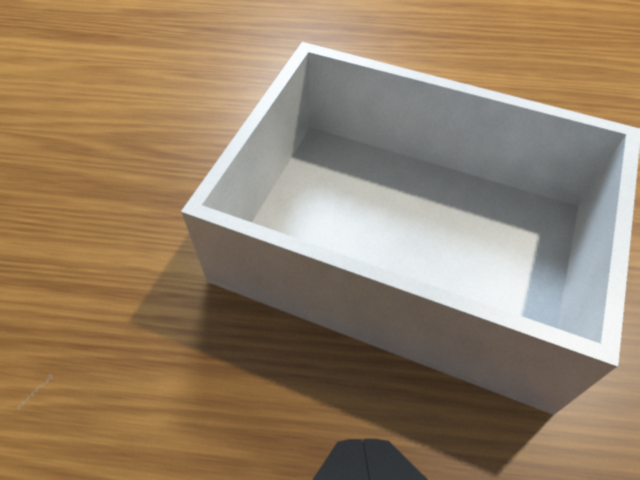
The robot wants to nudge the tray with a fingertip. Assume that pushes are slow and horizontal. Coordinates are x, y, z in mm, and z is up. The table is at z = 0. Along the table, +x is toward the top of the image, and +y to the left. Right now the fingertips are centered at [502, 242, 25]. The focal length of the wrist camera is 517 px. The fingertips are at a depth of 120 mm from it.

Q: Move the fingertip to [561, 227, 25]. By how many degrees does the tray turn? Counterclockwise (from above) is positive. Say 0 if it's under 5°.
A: 0

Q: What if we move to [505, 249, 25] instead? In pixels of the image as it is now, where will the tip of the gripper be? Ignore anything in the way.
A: [330, 430]

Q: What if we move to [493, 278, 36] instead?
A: [193, 476]

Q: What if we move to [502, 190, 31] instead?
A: [599, 439]
